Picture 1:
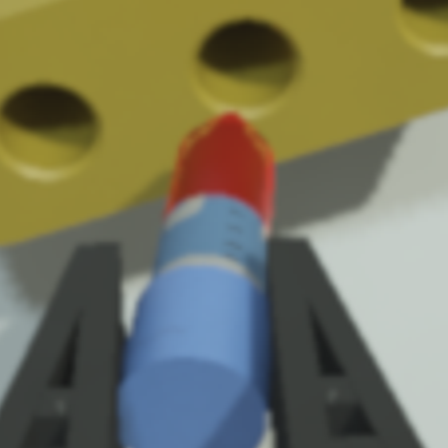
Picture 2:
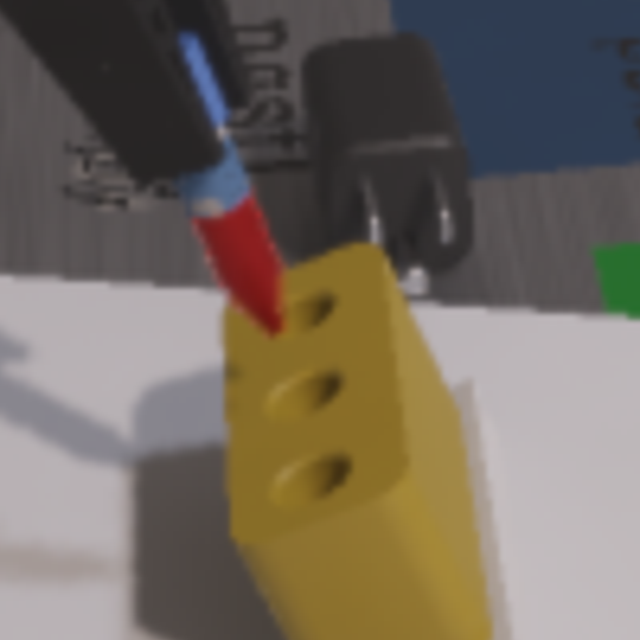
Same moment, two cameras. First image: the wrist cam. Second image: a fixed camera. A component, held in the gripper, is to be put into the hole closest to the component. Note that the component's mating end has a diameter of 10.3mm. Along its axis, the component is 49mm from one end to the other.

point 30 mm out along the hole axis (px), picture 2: (224, 237)
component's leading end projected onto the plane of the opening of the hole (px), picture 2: (301, 386)
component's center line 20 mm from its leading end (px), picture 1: (217, 220)
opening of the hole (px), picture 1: (246, 68)
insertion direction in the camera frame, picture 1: [-0.08, -0.49, 0.87]
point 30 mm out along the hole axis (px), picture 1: (261, 213)
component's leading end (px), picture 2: (275, 335)
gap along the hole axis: 10.0 mm

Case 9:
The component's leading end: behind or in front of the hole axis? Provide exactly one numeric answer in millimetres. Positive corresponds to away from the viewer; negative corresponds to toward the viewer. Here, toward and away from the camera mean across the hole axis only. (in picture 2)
2.4

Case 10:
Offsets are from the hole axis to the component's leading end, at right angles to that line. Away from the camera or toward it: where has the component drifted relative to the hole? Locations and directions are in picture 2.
Away from it
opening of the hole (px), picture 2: (304, 393)
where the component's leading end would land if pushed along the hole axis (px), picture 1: (227, 77)
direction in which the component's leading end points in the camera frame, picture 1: [0.03, -0.47, 0.88]

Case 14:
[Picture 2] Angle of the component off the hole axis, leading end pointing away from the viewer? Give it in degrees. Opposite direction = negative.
-5

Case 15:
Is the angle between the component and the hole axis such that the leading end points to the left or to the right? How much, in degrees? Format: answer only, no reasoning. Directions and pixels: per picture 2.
4° left

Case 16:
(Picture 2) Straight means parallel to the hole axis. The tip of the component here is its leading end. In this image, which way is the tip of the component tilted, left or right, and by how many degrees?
Left, 4 degrees
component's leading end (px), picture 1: (231, 120)
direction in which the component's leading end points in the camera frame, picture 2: [0.35, 0.79, 0.50]

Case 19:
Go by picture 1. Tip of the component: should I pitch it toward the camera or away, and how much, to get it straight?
Toward, 2°

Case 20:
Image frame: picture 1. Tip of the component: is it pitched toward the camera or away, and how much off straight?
Away, 2°
